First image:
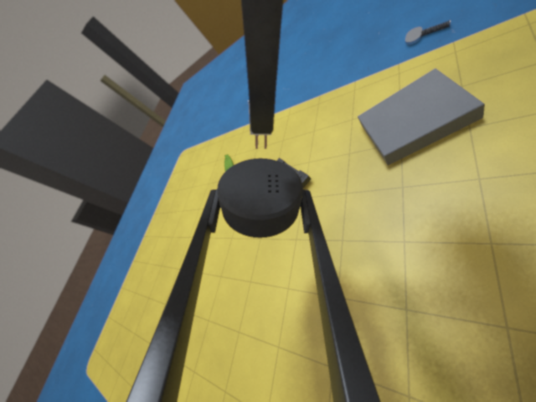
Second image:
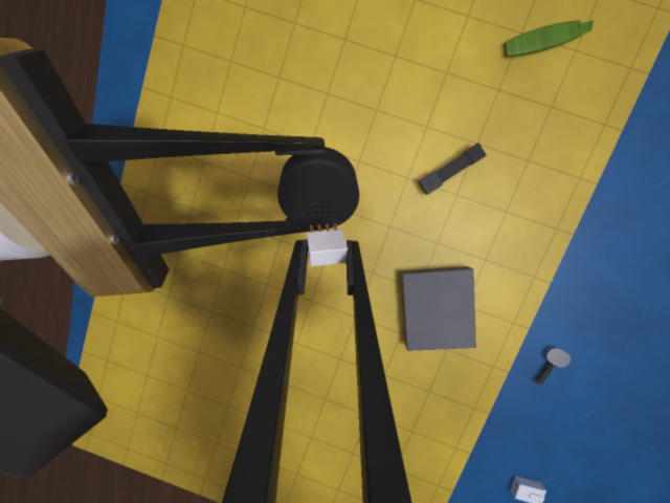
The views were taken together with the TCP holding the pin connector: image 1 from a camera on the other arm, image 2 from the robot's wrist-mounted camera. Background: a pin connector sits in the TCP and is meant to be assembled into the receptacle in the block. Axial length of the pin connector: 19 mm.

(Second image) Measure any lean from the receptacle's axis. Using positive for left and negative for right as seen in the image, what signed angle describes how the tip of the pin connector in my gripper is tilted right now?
6°
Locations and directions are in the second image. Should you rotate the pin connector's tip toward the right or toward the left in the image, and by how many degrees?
Toward the right, 6°
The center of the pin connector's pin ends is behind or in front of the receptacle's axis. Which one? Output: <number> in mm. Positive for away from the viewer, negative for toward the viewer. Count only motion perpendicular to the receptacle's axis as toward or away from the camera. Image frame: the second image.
-5.6
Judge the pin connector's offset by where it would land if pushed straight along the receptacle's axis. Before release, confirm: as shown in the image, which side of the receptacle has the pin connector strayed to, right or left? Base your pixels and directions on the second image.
Right
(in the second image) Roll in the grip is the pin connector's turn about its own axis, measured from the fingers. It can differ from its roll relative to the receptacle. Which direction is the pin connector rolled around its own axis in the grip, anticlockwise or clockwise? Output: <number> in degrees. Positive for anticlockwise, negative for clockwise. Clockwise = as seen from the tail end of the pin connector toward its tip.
0
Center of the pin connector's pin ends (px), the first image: (261, 141)
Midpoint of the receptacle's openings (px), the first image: (273, 183)
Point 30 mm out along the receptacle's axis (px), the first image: (275, 126)
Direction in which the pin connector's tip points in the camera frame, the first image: [-0.01, 0.73, 0.68]
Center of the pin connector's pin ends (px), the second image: (323, 228)
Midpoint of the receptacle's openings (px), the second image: (319, 210)
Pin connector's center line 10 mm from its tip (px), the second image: (325, 243)
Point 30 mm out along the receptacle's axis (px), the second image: (319, 250)
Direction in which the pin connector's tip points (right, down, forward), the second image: [-0.15, -0.68, 0.72]
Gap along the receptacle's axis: 21.9 mm
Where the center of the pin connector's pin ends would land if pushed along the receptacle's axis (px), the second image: (322, 201)
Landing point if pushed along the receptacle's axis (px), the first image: (261, 180)
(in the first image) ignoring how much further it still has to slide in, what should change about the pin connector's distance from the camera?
make it closer
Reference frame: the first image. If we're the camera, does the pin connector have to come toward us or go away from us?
toward us
